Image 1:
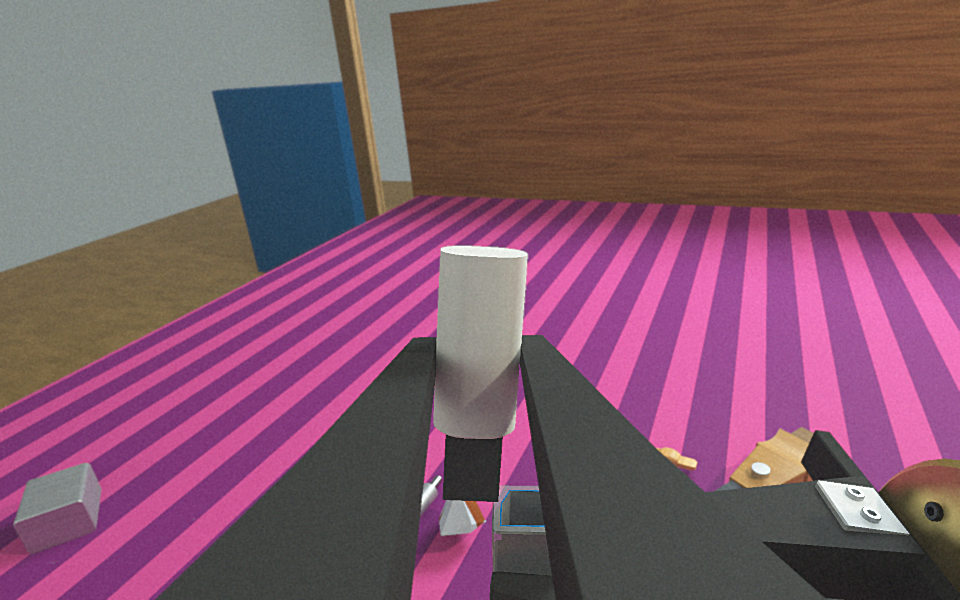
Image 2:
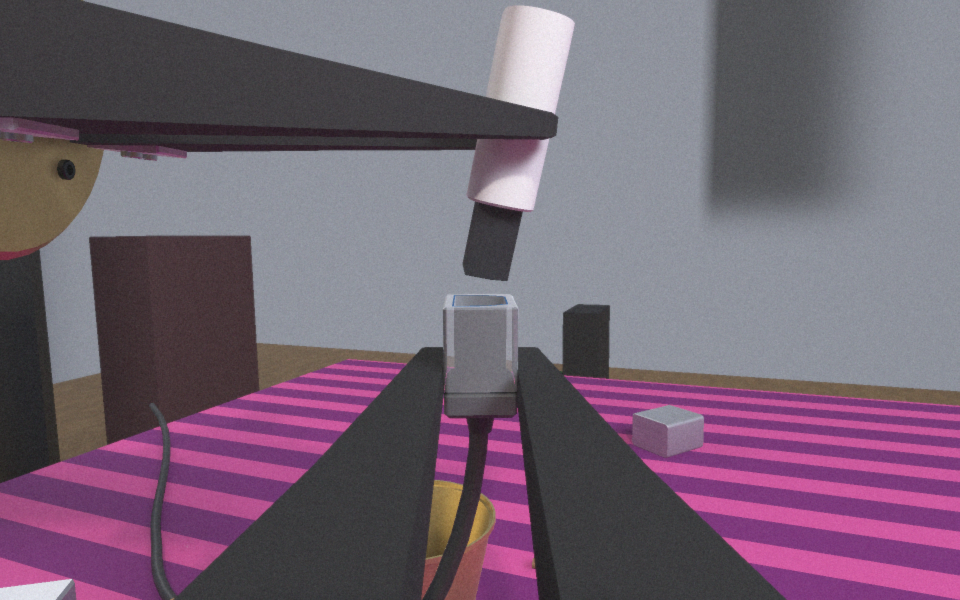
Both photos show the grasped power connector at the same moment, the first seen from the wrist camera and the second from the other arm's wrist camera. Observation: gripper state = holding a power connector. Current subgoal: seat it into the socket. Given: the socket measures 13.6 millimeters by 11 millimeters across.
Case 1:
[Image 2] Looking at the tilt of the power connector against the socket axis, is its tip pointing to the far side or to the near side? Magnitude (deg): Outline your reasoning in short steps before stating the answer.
If it were straight, the power connector would be seen about 83° from end-on
It's seen about 80° from end-on
Its rear end leans 83 - 80 = 3° to the near side, so its tip points to the far side
Answer: far side, 3 degrees
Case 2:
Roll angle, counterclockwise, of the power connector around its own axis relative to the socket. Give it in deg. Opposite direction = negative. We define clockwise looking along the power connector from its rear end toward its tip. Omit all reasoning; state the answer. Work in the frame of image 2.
3
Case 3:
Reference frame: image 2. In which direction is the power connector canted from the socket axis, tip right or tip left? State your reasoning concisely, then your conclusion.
Tip at [484, 273]
50 mm back along its center line: [529, 57]
If it were straight, that would be at [484, 55]
The difference has a component of 45.2 px right
At about 4.44 px/mm, that's 45.2 / 4.44 = 10.2 mm
Its rear end leans asin(10.2 / 50) = 12° that way, so its tip points left
Answer: left
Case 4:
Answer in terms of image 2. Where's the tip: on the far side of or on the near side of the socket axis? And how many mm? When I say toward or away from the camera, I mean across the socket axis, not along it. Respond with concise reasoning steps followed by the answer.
Image 2: tip at [484, 273], socket at [479, 300]
Image 1: tip at [470, 489], socket at [530, 507]
Let g be the gap along the axis, d the offset away from image 2's camera, and s the offset to the right in image 2
s ≈ 1.1 mm
In image 2 it looks 6.5 mm out along the axis: 0.99 g + 0.17 d = 6.5
In image 1 it looks -14.4 mm across the axis (right is positive): -1.0 d - 0.03 s = -14.4
Solving: g = 4.1 mm, d = 14.4 mm
Answer: far side, 14.4 mm
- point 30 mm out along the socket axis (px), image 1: [532, 403]
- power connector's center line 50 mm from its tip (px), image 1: [482, 286]
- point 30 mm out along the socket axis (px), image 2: [479, 159]
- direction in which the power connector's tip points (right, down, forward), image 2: [-0.20, 0.95, 0.23]
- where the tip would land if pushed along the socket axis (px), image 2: [484, 290]
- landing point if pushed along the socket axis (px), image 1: [470, 502]
